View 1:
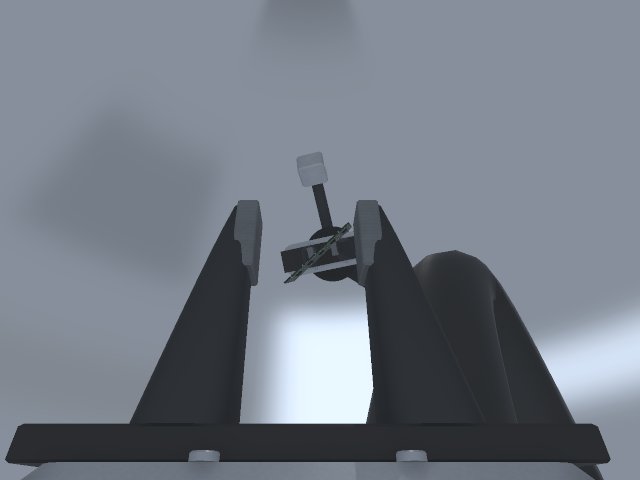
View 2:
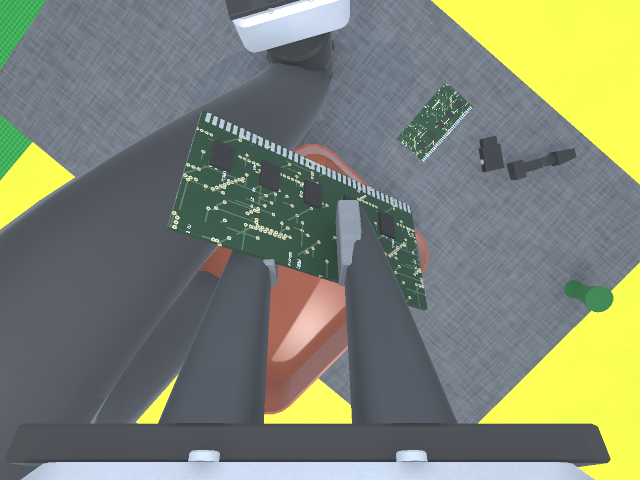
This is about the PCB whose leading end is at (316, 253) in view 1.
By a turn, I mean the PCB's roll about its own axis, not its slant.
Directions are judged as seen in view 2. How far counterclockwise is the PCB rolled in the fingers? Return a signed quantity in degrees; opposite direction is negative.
-31
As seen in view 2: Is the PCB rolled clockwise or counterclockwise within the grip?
Clockwise
